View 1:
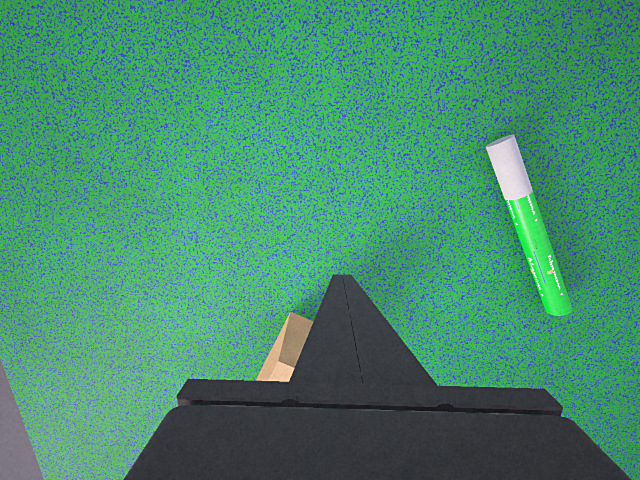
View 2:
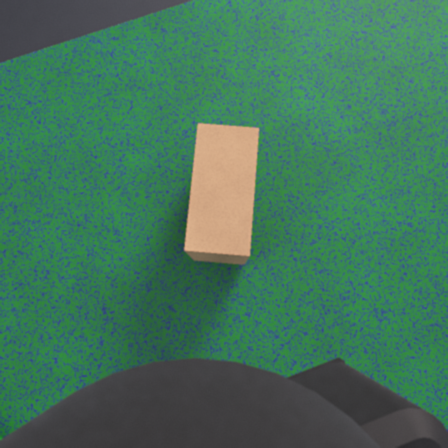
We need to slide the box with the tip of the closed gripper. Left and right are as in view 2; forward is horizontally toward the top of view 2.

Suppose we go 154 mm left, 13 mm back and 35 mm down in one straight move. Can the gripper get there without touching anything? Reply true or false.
true
